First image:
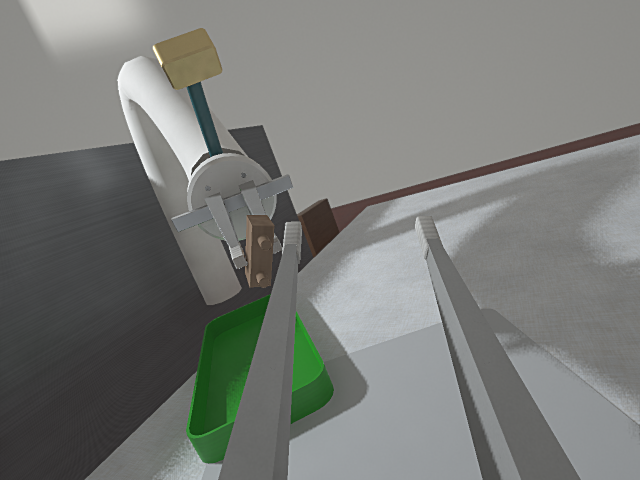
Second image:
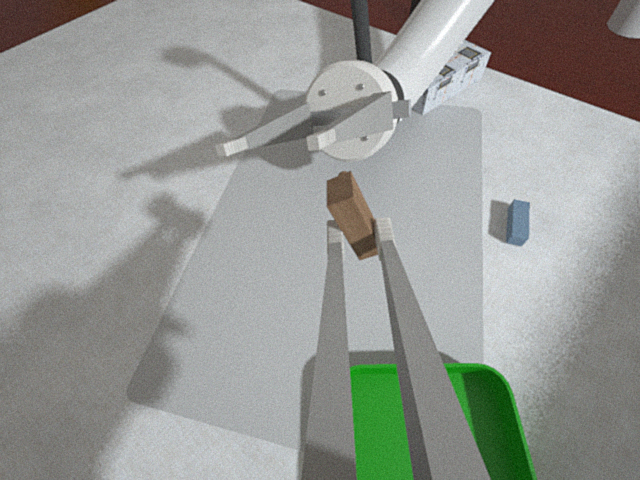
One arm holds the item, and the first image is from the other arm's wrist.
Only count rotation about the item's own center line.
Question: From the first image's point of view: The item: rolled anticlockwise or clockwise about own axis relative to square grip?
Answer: clockwise
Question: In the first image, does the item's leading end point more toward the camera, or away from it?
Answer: toward
